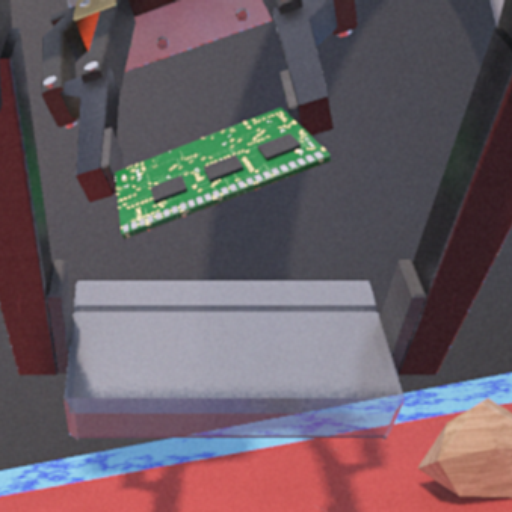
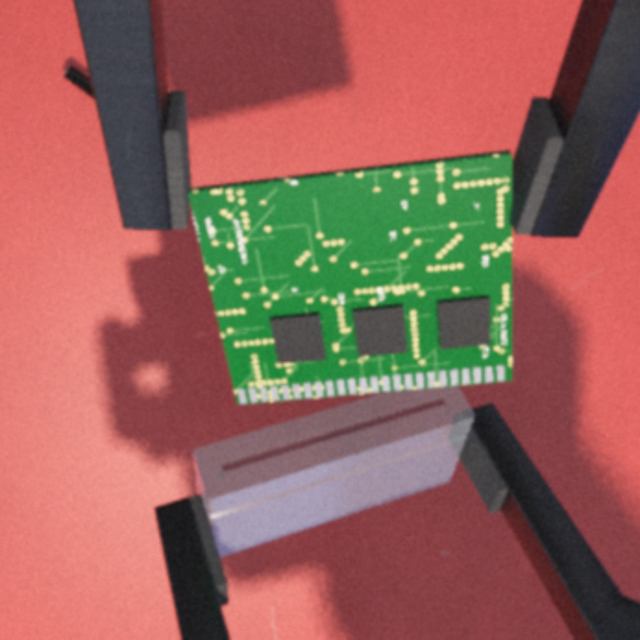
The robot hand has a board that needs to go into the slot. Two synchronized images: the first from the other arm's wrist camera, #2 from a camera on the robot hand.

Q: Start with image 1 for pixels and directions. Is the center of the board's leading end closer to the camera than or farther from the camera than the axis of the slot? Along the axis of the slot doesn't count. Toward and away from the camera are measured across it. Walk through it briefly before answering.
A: Image 1: leading end at (224, 198), slot at (221, 301)
Image 2: leading end at (371, 390), slot at (336, 432)
Let g be the gap along the axis, d the offset away from image 1's camera, and s the offset to the right in image 1
s ≈ 3.0 mm
In image 1 it looks 22.8 mm out along the axis: 0.7 g - 0.72 d + 0.01 s = 22.8
In image 2 it looks 8.5 mm out along the axis: 0.49 g + 0.81 d + 0.32 s = 8.5
Solving: g = 26.0 mm, d = -6.4 mm
Answer: closer

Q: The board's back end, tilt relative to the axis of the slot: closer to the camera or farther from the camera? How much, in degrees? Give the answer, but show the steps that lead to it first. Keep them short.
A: Leading end at (224, 198)
30 mm back along its center line: (205, 159)
If it were straight, that would be at (216, 127)
The difference has a component of 27.7 px farther from the camera
At about 3.47 px/mm, that's 27.7 / 3.47 = 8.0 mm
Its back end leans asin(8.0 / 30) = 15° that way, so its leading end points closer to the camera
Answer: 15 degrees farther

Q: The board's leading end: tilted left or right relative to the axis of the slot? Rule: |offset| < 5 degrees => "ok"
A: right

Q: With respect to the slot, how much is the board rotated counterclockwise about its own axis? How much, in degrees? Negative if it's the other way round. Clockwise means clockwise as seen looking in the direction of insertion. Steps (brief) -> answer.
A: Across its leading end, its midline runs from (124, 236) to (328, 158)
Matched to the slot, that would run from (117, 202) to (330, 194)
So it's rolled about 19° clockwise
Answer: -19

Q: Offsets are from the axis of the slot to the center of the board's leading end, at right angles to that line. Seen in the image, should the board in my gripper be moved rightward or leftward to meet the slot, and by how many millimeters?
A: Leftward, 3.0 mm

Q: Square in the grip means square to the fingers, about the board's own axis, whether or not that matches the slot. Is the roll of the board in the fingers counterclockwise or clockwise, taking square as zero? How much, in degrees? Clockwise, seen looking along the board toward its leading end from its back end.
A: 1 degree clockwise
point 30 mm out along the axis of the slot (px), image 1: (213, 212)
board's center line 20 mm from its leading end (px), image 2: (361, 304)
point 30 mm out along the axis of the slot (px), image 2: (348, 351)
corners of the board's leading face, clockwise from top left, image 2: (240, 398), (507, 375), (509, 381), (240, 405)
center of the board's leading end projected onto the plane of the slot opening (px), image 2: (358, 459)
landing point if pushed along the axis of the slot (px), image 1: (233, 276)
